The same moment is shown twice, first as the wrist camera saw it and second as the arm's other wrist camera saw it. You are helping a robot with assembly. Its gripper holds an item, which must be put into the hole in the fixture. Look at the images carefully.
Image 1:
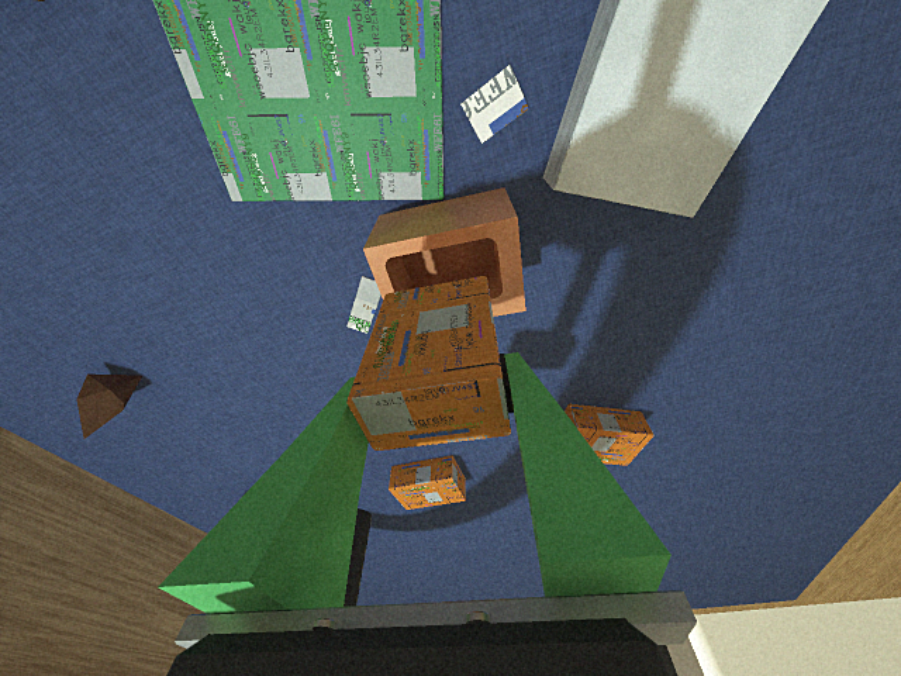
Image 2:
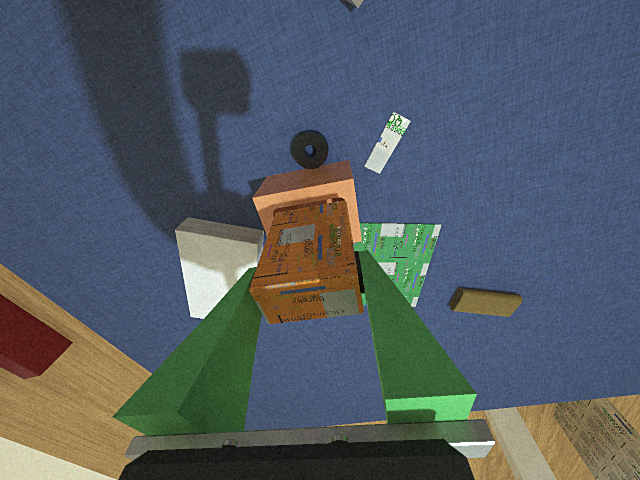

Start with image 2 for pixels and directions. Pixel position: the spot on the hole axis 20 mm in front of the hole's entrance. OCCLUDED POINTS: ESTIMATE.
(310, 234)

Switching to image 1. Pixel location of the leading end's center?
(440, 309)

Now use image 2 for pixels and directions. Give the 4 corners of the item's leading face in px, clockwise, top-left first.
(274, 212), (346, 199), (351, 233), (285, 244)

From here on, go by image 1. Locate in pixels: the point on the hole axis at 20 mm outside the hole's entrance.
(445, 295)

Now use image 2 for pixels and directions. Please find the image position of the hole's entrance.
(312, 222)

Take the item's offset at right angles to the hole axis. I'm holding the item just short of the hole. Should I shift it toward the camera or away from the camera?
I should shift it away from the camera.

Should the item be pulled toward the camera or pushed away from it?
pushed

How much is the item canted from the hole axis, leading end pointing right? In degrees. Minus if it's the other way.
-1.4

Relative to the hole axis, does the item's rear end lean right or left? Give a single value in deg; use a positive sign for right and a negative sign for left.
+1.4

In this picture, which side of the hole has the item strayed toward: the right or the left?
It has strayed toward the right.

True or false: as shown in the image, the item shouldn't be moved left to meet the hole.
False

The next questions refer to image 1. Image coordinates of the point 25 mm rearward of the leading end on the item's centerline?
(438, 333)

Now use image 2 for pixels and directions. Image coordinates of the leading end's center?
(314, 223)

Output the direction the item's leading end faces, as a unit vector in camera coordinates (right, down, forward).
[0.02, -0.59, 0.81]

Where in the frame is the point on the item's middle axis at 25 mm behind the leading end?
(312, 241)

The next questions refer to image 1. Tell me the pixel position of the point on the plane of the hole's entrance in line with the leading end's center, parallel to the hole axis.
(441, 292)

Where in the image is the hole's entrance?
(445, 278)

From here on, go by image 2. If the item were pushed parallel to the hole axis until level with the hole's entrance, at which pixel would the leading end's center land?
(315, 213)

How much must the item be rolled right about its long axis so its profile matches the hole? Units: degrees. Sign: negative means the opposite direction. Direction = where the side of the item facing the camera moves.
0.0
